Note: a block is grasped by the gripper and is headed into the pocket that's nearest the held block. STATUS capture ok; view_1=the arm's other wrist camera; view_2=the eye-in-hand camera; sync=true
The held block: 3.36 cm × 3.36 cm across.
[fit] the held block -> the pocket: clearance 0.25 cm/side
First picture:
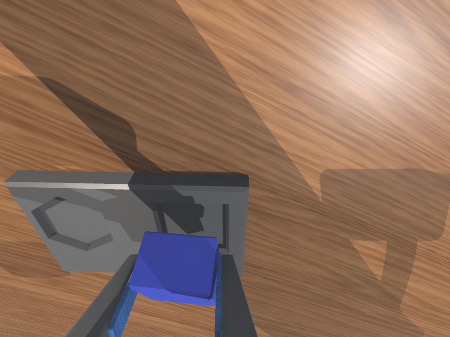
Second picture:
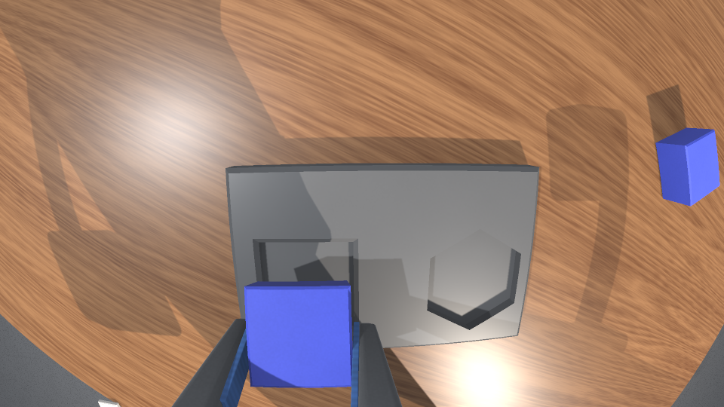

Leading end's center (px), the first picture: (186, 245)
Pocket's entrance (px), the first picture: (192, 229)
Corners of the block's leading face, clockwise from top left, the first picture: (147, 231), (215, 237), (218, 256), (163, 251)
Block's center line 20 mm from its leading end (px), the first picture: (178, 288)
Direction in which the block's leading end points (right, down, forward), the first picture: [0.10, -0.81, 0.57]
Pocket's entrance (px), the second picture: (307, 288)
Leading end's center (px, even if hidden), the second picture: (303, 324)
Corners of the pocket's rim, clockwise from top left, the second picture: (257, 243), (353, 243), (354, 327), (266, 326)
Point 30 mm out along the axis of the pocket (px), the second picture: (297, 324)
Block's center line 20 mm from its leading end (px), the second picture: (299, 336)
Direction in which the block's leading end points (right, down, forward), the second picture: [-0.10, 0.15, 0.98]
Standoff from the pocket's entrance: 16.8 mm
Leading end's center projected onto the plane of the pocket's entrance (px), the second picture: (308, 304)
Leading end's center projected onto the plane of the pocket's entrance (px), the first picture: (191, 220)
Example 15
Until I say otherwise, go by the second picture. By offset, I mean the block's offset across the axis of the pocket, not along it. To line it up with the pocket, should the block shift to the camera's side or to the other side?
the camera's side
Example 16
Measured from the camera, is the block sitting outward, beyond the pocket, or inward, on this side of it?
Outward
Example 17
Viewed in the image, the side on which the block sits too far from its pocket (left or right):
Right
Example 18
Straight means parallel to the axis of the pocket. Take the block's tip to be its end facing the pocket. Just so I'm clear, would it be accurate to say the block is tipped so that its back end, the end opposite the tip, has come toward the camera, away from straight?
Yes
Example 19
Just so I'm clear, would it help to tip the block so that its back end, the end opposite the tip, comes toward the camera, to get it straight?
No
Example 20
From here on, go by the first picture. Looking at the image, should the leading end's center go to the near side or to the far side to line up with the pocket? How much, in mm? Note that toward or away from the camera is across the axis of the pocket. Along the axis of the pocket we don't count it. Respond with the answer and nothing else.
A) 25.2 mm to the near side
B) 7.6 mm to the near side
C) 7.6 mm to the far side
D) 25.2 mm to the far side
C
